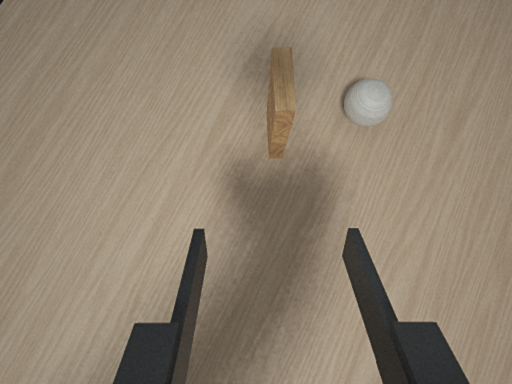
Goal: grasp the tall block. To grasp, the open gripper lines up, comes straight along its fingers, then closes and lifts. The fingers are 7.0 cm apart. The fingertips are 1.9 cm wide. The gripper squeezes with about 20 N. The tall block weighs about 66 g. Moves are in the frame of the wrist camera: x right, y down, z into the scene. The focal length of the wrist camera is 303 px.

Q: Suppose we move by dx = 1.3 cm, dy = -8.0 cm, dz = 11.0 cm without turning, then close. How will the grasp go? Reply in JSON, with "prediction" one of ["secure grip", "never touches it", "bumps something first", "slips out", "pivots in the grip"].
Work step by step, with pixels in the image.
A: Open fingertips: (241, 129) and (322, 129)
Their height above the table: 9.4 cm
Way in: clear.
The fingers overlap it by 0.6 cm from their tips.
Width at the pads: 1.5 cm
Once gripped, the pads press on it head-on.
Weight: about 66 g
Center of mass: (278, 113)
The pads can hold that.
Answer: {"prediction": "secure grip"}

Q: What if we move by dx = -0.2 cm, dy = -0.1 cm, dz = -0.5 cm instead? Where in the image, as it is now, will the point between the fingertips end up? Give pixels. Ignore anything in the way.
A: (271, 242)

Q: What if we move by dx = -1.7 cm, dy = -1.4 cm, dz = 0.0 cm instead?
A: (241, 215)

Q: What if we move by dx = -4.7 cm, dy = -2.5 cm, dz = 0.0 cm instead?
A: (182, 192)

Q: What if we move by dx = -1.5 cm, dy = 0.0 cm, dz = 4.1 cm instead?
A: (247, 231)
